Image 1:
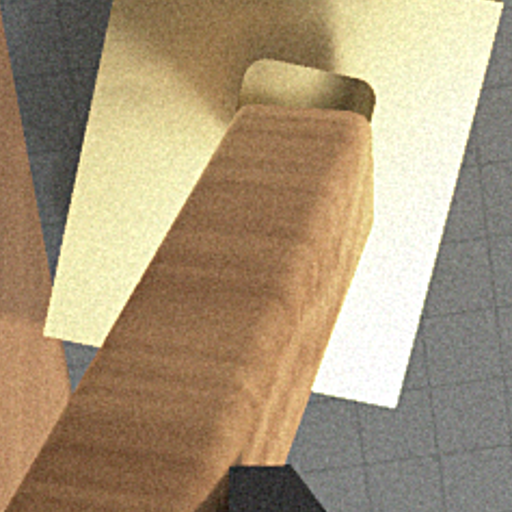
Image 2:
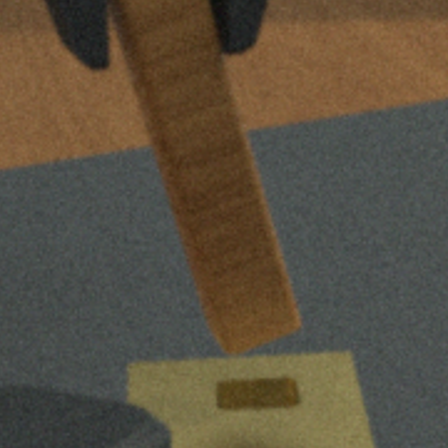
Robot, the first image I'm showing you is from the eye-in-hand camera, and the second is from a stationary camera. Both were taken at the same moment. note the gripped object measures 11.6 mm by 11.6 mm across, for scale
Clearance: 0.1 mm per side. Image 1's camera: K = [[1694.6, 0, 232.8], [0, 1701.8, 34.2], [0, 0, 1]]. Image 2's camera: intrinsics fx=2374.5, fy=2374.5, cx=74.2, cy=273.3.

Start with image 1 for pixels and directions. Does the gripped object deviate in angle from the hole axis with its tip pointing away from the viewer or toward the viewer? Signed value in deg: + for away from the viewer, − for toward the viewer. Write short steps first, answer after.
Tip at [304, 171]
30 mm back along its center line: [204, 383]
If it were straight, that would be at [321, 323]
The difference has a component of 55.4 px away from the viewer
At about 14.06 px/mm, that's 55.4 / 14.06 = 3.9 mm
Its rear end leans asin(3.9 / 30) = 7° that way, so its tip points toward the viewer
Answer: -7
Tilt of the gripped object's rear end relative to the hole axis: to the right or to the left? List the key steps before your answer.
Tip at [304, 171]
30 mm back along its center line: [204, 383]
If it were straight, that would be at [321, 323]
The difference has a component of 124.8 px to the left
At about 15.19 px/mm, that's 124.8 / 15.19 = 8.2 mm
Its rear end leans asin(8.2 / 30) = 16° that way, so its tip points to the right
Answer: left
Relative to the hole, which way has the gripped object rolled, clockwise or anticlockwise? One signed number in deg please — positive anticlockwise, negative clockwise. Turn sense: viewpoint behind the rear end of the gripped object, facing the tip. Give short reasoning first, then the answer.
Across its tip, its midline runs from [236, 165] to [373, 176]
Matched to the hole, that would run from [237, 150] to [371, 191]
So it's rolled about 14° anticlockwise
Answer: 14
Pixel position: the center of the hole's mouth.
[299, 132]
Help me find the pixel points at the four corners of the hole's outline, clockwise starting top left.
[249, 54], [380, 83], [349, 207], [220, 180]
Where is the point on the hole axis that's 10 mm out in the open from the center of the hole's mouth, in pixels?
[304, 169]
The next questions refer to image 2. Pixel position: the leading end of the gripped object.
[254, 324]
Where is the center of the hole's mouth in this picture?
[257, 393]
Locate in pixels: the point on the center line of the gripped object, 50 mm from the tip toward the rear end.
[160, 12]
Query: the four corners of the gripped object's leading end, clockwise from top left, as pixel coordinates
[204, 320], [278, 290], [305, 327], [228, 358]
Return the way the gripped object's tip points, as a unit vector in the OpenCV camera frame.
[0.28, 0.82, 0.49]
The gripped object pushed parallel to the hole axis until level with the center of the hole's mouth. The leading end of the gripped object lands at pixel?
[257, 393]
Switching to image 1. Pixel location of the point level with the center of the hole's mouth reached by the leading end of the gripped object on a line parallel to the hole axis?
[299, 131]
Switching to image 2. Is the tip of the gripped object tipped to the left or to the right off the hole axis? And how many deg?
right, 12 degrees
